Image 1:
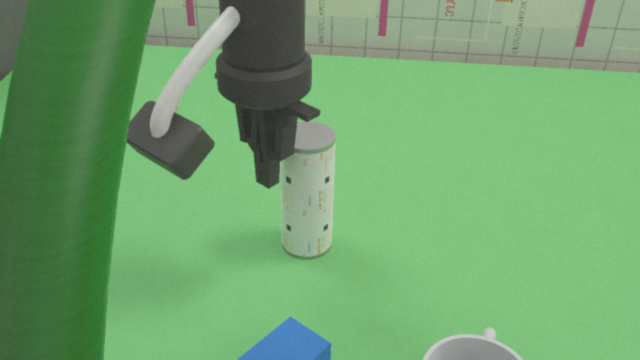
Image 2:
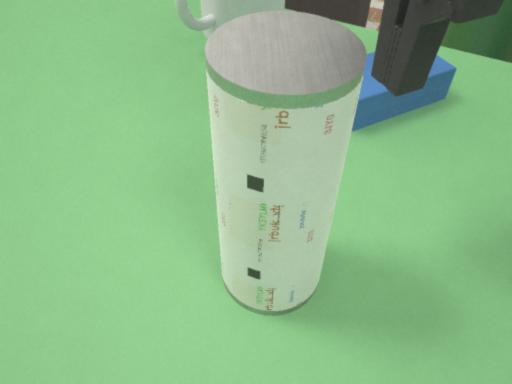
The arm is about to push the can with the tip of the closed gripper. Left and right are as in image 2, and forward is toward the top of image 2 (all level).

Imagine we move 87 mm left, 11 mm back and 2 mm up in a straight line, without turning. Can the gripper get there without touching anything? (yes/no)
no
